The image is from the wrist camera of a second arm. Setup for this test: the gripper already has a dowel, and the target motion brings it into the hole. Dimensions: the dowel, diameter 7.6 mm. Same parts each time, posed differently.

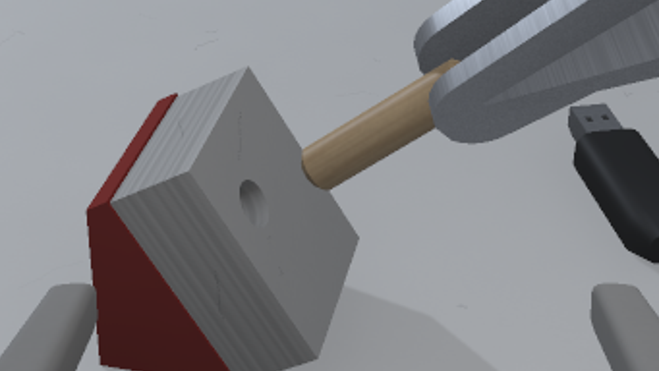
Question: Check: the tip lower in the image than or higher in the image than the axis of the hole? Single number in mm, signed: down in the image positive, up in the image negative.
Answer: -1.4

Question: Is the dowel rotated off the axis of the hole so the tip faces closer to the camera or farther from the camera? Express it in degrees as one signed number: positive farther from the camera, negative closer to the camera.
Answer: -2

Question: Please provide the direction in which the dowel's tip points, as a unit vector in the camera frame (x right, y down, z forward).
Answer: [-0.79, 0.49, 0.37]

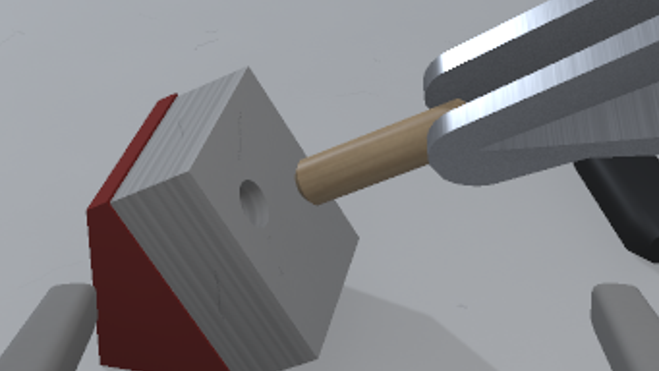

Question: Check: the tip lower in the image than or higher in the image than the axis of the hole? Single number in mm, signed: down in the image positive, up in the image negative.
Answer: 0.0

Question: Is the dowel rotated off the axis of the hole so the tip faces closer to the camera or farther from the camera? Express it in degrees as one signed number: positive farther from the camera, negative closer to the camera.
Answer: 0

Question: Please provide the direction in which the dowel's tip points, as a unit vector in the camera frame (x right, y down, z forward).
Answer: [-0.84, 0.35, 0.41]

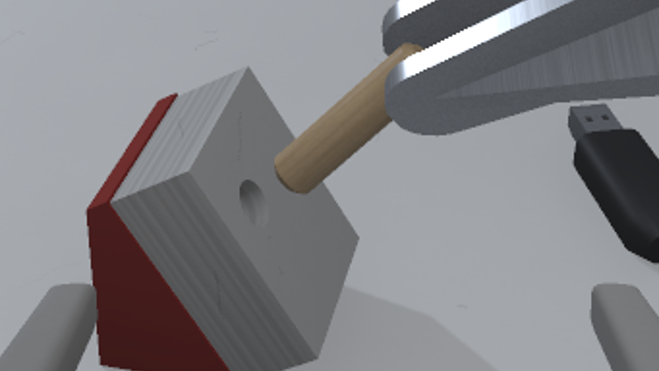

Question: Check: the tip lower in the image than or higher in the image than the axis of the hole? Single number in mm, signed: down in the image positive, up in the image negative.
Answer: -1.7

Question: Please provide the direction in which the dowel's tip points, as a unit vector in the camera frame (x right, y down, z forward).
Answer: [-0.70, 0.62, 0.36]

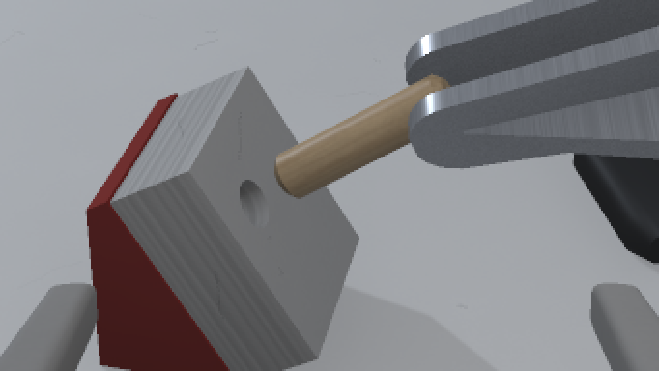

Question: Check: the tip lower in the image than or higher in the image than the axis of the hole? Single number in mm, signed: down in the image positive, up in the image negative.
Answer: -1.9

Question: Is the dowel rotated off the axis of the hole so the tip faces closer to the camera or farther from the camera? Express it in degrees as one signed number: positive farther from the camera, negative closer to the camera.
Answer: -5

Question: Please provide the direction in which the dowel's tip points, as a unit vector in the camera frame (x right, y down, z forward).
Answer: [-0.84, 0.45, 0.31]

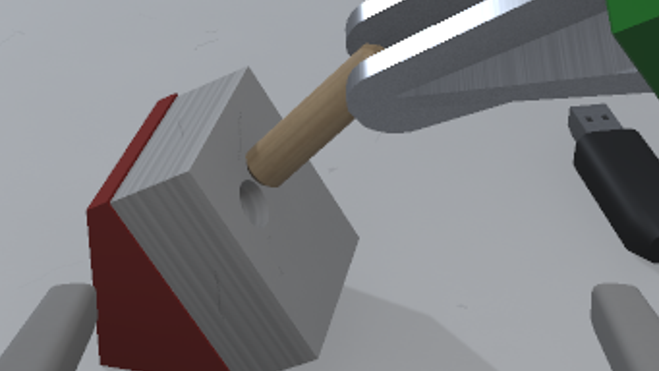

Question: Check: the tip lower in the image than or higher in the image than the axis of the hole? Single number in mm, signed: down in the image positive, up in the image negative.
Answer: -4.3

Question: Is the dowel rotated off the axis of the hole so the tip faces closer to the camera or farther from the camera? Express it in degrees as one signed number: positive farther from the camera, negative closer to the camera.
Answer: +4

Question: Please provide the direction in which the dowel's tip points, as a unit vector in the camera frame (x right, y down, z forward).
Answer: [-0.67, 0.61, 0.43]

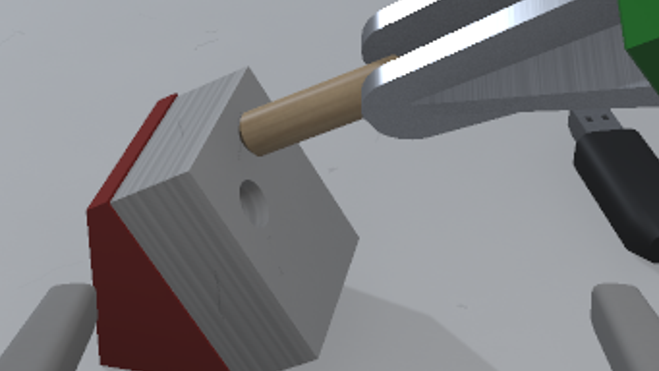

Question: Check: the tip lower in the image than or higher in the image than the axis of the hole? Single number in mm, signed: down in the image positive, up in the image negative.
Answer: -10.4

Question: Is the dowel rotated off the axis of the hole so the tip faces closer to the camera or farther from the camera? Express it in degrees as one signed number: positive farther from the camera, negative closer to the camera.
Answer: +1

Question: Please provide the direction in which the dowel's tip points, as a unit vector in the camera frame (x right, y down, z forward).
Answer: [-0.84, 0.33, 0.43]

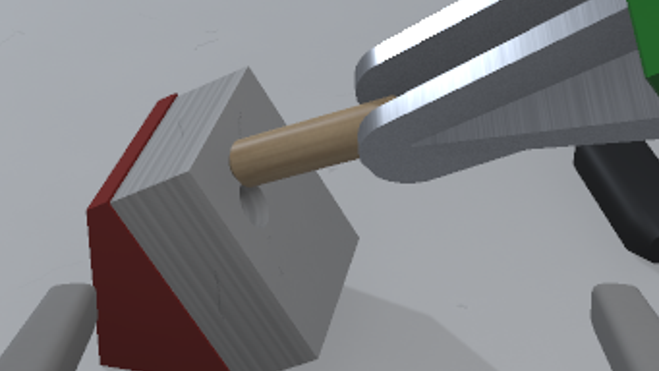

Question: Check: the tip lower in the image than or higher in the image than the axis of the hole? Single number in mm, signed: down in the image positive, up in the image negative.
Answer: -6.5

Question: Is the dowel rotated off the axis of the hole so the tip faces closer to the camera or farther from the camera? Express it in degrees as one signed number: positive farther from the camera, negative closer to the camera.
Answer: +5

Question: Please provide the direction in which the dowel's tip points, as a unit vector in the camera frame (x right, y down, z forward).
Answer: [-0.84, 0.25, 0.49]
